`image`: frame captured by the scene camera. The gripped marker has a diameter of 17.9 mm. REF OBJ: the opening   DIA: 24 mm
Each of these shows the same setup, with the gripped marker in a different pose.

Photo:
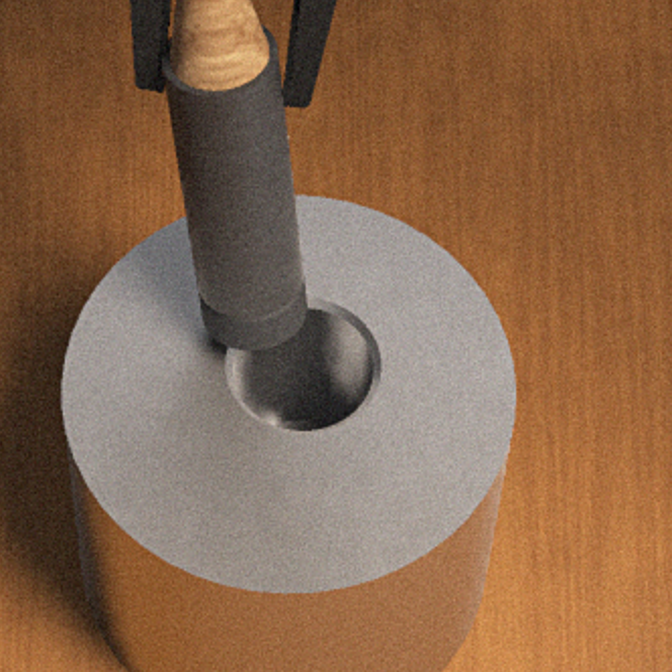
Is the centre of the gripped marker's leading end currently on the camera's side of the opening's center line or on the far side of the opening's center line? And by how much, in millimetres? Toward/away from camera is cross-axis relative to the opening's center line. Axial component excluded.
Far side, 7 mm

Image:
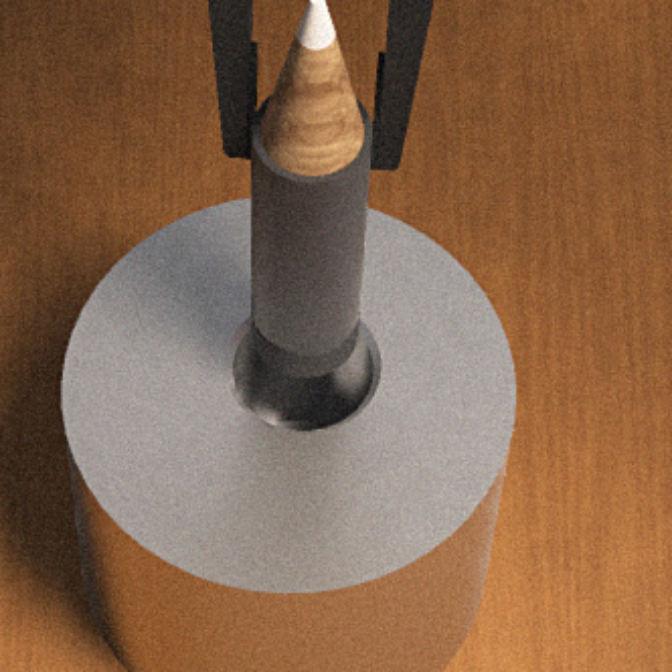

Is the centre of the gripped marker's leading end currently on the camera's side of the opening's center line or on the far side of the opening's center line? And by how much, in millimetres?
0 mm

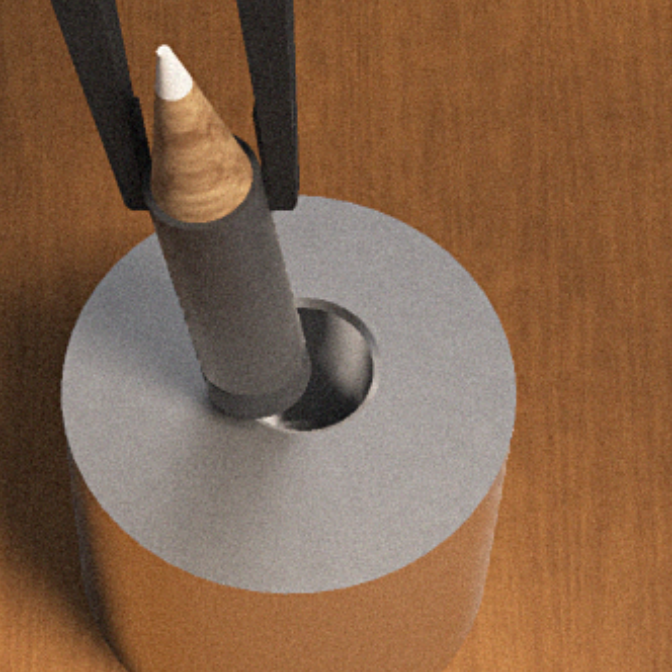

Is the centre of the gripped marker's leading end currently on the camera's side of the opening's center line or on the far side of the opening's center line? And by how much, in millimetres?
Camera's side, 5 mm

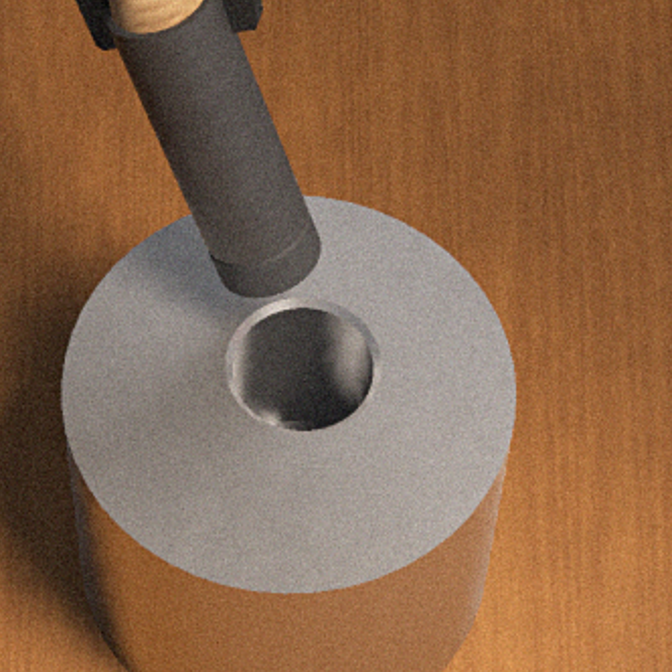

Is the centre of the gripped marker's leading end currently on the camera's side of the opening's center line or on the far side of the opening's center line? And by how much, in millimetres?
Far side, 11 mm

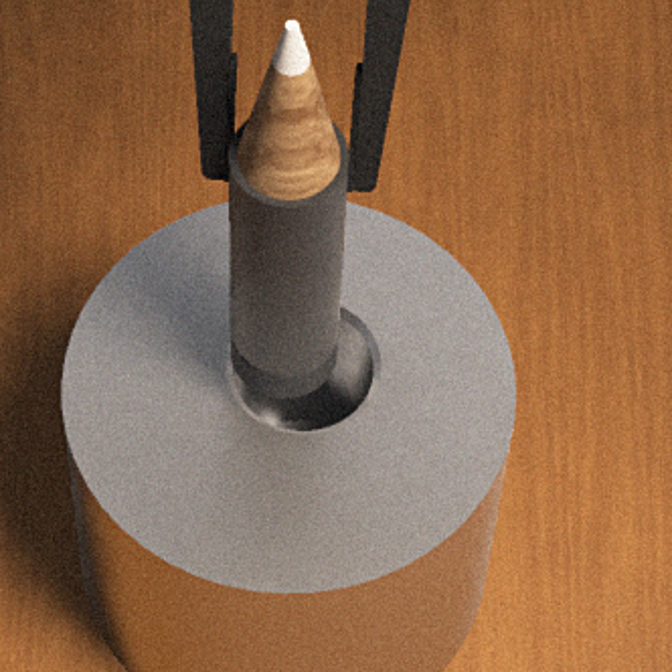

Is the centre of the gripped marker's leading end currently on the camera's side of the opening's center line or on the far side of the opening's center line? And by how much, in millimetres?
Camera's side, 2 mm

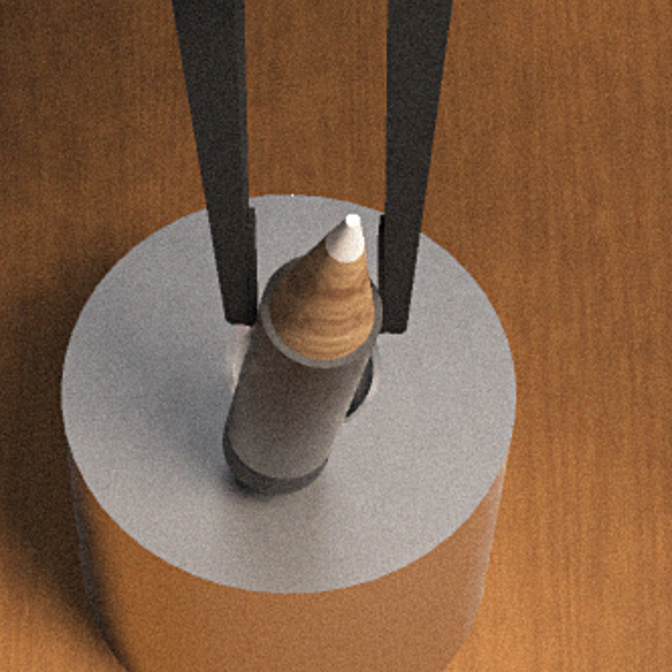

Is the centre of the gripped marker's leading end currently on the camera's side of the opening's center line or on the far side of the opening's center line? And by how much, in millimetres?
Camera's side, 19 mm
